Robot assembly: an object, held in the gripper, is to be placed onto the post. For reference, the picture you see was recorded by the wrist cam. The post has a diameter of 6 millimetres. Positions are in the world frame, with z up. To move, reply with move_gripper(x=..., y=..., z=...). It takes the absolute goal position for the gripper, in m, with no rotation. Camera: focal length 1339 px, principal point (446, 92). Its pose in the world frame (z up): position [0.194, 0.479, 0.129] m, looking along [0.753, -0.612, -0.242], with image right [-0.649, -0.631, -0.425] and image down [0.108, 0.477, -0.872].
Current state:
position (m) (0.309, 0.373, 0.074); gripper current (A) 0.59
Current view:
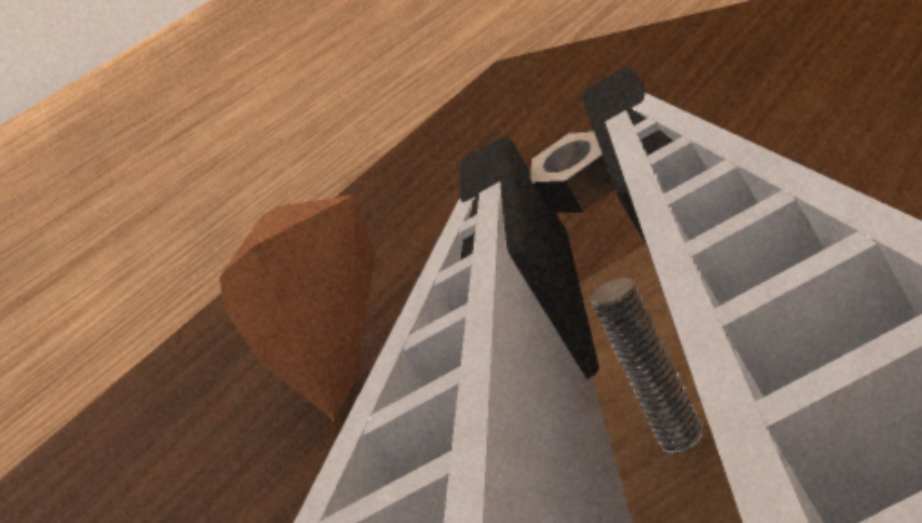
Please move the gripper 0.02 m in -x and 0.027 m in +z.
move_gripper(x=0.289, y=0.373, z=0.101)

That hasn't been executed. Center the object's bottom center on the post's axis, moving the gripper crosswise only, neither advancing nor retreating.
move_gripper(x=0.306, y=0.378, z=0.074)

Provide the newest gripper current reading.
0.59 A
